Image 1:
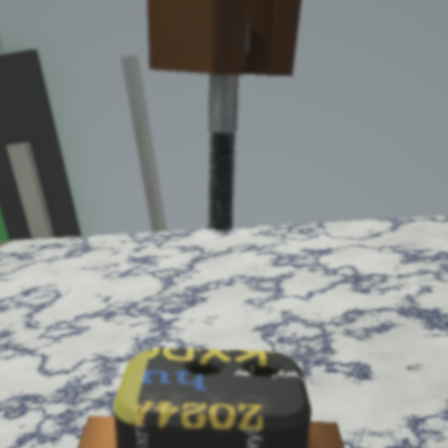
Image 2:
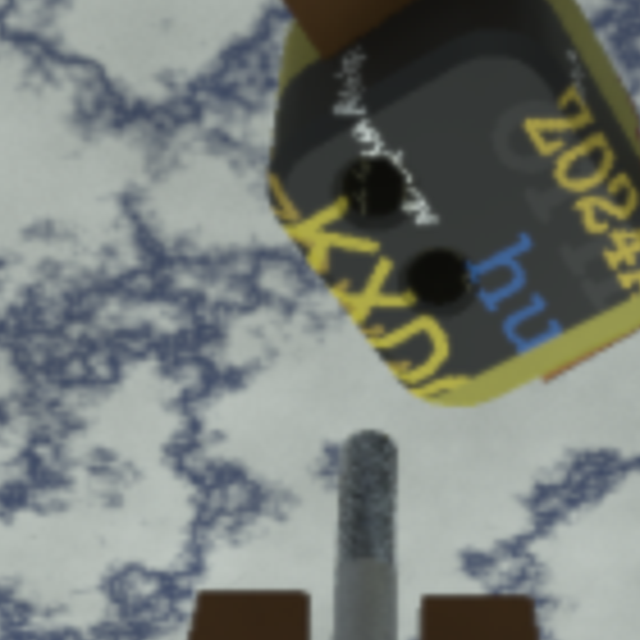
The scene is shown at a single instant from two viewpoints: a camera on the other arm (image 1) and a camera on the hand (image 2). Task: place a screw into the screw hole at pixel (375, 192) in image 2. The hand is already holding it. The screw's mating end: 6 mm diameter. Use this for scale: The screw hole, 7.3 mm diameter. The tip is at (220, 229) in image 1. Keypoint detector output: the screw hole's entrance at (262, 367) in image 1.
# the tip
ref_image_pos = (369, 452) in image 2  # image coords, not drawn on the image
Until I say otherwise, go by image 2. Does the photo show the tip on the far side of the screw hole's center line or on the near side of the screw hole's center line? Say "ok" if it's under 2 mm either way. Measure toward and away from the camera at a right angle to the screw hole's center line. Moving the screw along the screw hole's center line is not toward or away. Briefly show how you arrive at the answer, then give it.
Image 2: tip at (369, 452), screw hole at (375, 192)
Image 1: tip at (220, 229), screw hole at (262, 367)
Let g be the gap along the axis, d the offset away from image 2's camera, and s the offset to the right in image 2
s ≈ 0.1 mm
In image 2 it looks 25.4 mm out along the axis: 0.49 g + 0.87 d = 25.4
In image 1 it looks 29.1 mm out along the axis: 0.9 g + 0.21 d - 0.38 s = 29.1
Solving: g = 29.4 mm, d = 12.6 mm
Answer: Far side
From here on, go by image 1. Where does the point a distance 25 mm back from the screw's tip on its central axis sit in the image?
(223, 98)
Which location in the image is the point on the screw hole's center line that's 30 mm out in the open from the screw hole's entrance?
(271, 236)
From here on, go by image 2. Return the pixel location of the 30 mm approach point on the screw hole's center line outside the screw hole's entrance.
(371, 350)
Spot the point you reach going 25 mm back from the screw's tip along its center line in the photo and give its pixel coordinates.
(365, 623)
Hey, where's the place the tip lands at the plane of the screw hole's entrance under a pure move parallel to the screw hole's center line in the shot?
(373, 292)
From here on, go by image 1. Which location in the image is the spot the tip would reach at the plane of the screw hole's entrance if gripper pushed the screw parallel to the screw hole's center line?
(216, 353)
